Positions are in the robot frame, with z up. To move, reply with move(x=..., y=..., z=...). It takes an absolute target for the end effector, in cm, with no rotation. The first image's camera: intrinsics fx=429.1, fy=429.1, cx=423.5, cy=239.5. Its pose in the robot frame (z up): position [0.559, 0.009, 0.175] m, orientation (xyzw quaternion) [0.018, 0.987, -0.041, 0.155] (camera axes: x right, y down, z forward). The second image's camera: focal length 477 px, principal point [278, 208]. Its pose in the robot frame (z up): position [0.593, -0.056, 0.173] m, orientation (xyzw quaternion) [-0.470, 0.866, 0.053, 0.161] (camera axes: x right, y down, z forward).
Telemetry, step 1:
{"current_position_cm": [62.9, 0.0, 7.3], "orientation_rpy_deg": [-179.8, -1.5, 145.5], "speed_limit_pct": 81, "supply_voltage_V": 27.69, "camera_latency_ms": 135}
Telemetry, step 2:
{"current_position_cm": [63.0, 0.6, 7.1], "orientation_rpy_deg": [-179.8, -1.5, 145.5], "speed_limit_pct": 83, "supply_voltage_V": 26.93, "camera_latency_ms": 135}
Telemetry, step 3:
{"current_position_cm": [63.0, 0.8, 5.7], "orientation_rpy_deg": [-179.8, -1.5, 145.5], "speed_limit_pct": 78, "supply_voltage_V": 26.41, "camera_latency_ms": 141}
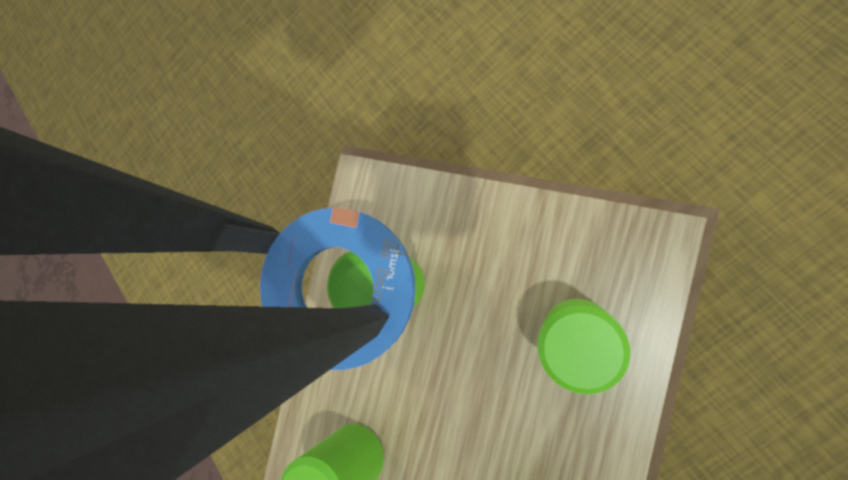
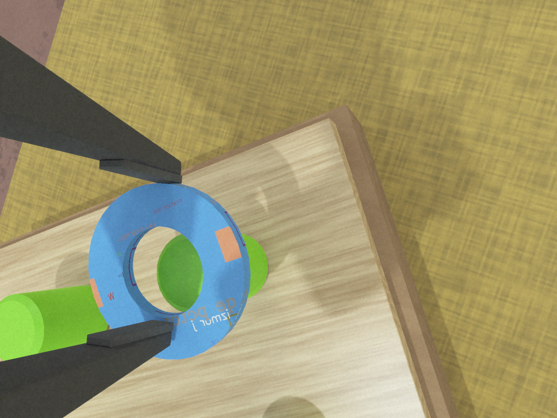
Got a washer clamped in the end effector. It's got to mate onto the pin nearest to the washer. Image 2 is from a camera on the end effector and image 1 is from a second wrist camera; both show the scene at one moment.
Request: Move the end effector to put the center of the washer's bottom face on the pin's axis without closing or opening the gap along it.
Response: move(x=62.8, y=0.8, z=5.7)
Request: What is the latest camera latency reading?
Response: 141 ms
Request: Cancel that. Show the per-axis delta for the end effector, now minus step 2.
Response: [0.0, 0.2, -1.4]
